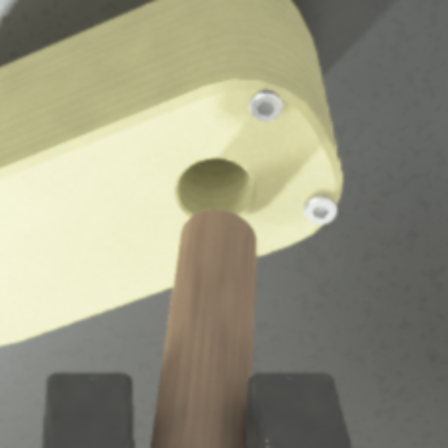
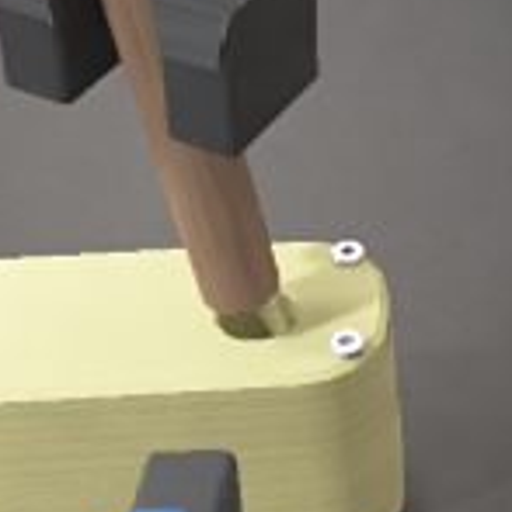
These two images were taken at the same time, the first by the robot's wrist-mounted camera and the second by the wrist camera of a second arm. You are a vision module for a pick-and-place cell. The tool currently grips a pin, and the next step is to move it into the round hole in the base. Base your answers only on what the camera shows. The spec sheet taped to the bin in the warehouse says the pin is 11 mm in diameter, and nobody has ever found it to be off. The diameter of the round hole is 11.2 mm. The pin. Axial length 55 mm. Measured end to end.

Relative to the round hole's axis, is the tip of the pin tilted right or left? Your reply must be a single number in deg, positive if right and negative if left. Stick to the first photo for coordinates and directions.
5

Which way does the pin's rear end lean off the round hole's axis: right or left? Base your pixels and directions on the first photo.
Left

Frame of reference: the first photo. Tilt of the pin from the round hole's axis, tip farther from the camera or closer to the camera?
Closer

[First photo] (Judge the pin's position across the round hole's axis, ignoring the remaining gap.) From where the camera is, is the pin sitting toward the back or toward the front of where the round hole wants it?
back

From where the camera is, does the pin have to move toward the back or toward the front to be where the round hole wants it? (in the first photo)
front
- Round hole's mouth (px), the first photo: [215, 191]
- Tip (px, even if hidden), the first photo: [218, 235]
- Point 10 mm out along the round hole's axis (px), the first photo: [216, 234]
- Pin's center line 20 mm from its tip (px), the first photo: [209, 341]
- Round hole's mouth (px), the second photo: [256, 312]
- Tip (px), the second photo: [242, 292]
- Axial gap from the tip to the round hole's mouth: 6.2 mm
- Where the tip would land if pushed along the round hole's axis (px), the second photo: [248, 326]
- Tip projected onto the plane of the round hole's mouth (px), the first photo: [218, 208]

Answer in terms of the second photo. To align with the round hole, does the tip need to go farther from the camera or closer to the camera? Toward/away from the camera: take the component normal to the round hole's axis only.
Farther
